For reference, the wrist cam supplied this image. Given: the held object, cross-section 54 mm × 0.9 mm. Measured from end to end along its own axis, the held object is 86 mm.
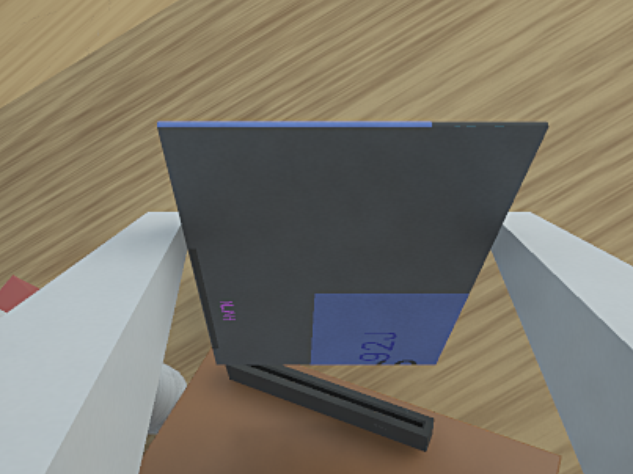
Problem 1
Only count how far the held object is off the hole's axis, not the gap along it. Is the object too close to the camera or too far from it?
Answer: Too close
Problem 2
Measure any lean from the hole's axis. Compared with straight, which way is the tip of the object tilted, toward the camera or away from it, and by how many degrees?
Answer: Away from the camera, 11°
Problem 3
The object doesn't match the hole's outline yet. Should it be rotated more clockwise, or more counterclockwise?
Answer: It should be rotated more clockwise.
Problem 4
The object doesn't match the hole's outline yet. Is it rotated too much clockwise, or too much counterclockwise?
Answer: It's rotated too much counterclockwise.
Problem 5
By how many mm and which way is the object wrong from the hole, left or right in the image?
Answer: 1.2 mm right
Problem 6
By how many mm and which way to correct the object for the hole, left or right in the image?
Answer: 1.2 mm left
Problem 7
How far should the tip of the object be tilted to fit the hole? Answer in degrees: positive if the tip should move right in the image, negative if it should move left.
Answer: +5°
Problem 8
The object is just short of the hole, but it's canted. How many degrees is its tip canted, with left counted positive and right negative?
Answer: +5°
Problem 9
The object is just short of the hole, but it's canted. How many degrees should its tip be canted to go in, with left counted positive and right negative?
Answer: -5°
